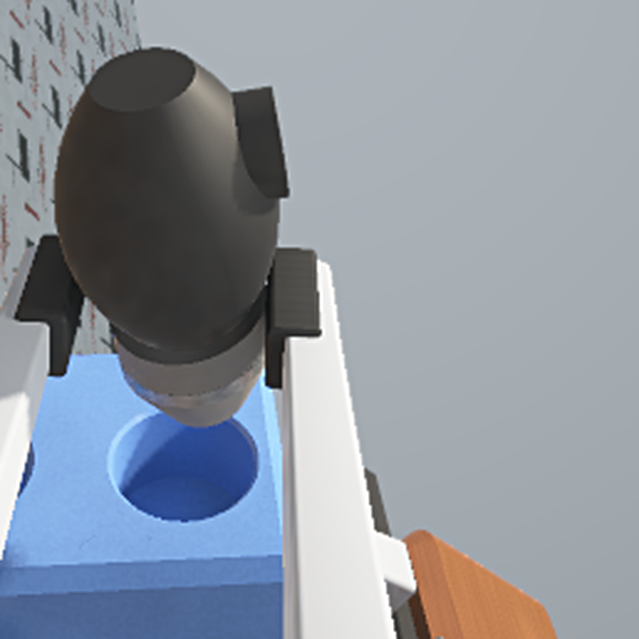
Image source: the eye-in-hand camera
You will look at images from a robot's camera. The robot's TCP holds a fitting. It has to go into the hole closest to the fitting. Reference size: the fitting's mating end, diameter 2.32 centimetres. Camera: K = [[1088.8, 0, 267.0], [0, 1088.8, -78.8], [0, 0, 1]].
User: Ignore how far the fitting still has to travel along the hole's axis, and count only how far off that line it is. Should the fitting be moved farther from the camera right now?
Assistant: Yes
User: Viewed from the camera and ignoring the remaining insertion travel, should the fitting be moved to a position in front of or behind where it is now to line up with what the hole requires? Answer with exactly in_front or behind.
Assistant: behind
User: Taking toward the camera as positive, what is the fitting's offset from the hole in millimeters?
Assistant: 6 mm
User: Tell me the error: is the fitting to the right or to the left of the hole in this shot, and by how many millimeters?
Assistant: To the right, 3 millimeters
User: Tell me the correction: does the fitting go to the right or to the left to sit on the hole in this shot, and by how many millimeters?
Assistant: To the left, 3 millimeters
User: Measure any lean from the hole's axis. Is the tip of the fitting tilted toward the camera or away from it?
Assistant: away
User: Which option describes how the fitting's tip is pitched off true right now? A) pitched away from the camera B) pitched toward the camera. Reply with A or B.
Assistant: A
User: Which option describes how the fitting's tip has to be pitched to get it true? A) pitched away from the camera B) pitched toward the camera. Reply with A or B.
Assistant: B
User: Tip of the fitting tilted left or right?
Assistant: Right
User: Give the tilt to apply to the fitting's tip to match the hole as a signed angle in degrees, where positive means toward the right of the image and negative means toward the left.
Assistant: -11°
